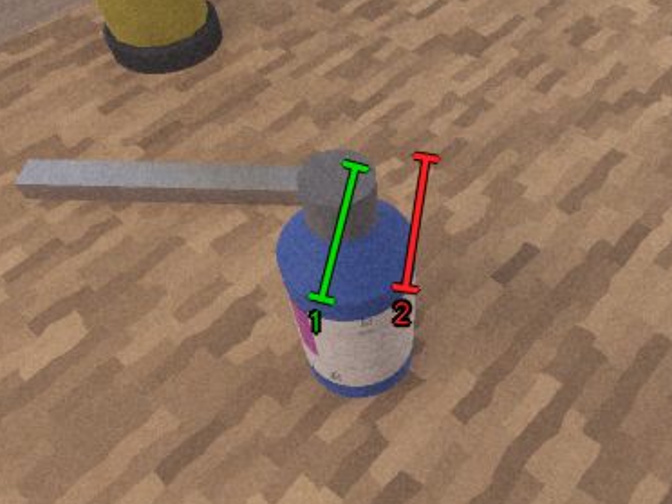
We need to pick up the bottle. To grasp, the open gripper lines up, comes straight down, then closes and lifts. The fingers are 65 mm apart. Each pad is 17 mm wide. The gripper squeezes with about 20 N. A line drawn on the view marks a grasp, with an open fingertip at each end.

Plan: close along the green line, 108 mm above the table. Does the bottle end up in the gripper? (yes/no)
yes
